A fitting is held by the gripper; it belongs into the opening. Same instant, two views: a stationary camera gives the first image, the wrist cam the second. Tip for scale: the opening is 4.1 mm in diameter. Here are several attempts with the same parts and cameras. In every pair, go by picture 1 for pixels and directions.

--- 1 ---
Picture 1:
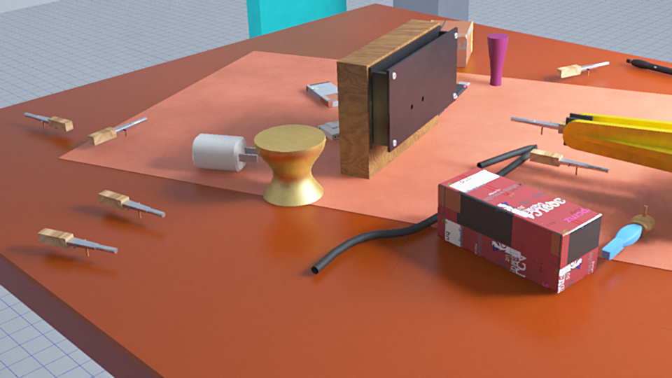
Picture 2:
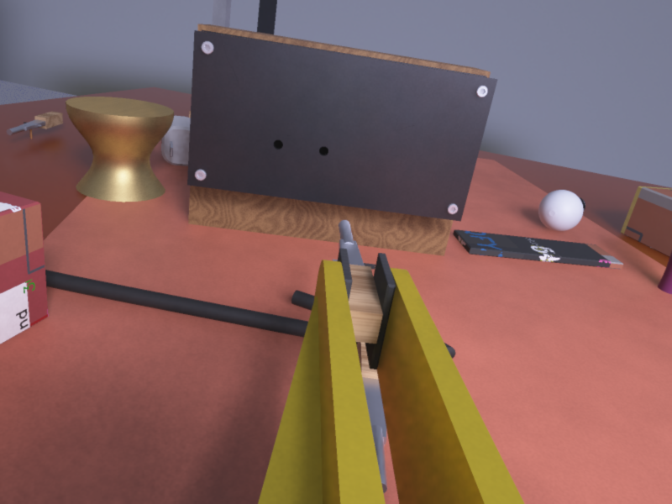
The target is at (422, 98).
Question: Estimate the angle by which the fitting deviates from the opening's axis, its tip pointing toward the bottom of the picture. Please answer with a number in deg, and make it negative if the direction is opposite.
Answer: -1

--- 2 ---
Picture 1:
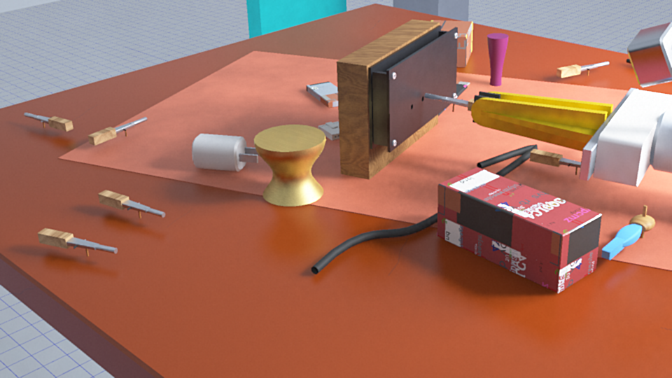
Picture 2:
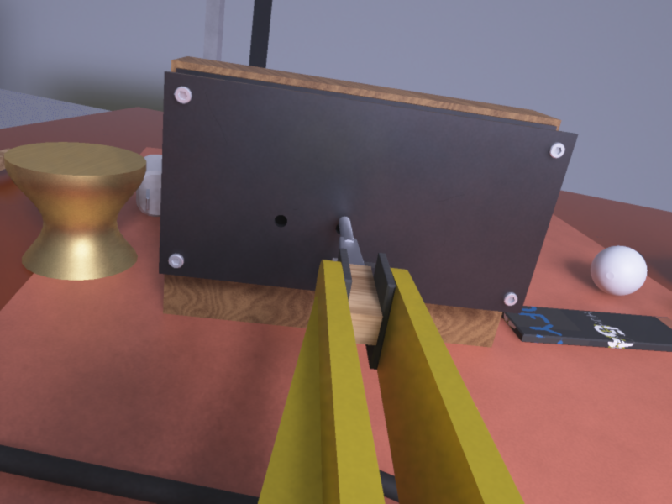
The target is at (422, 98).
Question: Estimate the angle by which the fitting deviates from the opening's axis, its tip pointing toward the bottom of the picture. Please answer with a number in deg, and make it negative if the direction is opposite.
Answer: -3

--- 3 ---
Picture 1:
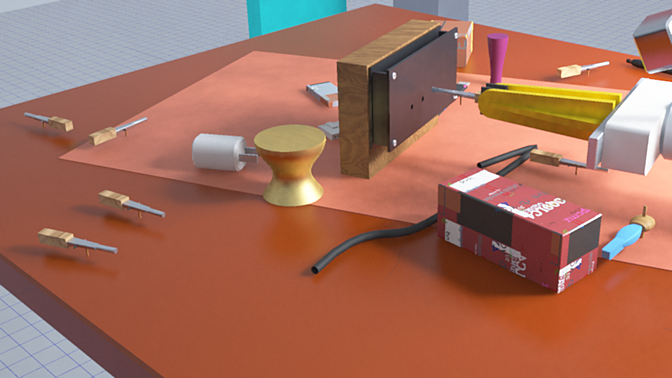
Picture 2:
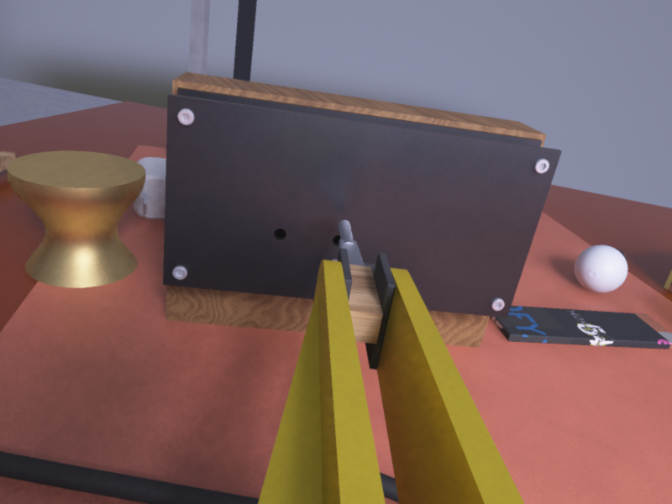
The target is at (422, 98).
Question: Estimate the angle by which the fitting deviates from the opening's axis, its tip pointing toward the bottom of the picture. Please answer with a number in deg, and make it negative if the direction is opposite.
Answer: -1

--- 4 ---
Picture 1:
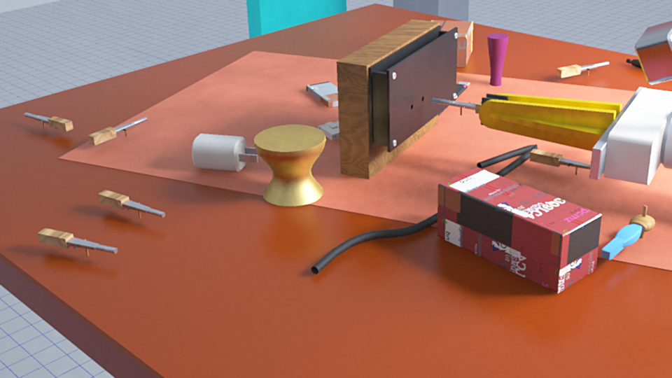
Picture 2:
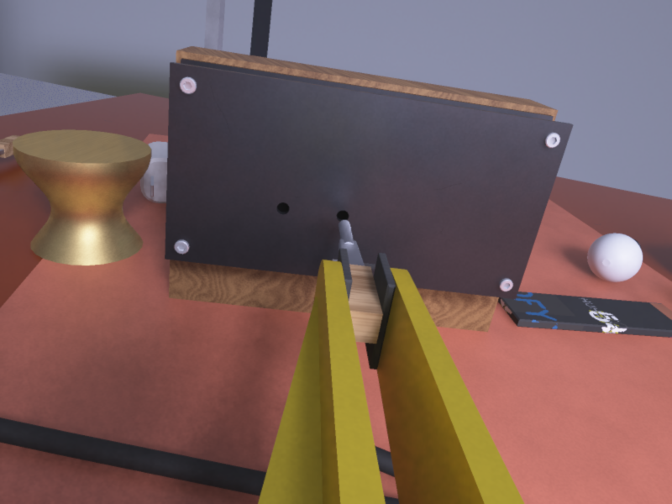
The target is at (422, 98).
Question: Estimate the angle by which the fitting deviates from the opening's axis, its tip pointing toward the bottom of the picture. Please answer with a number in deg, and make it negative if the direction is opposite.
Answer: 0
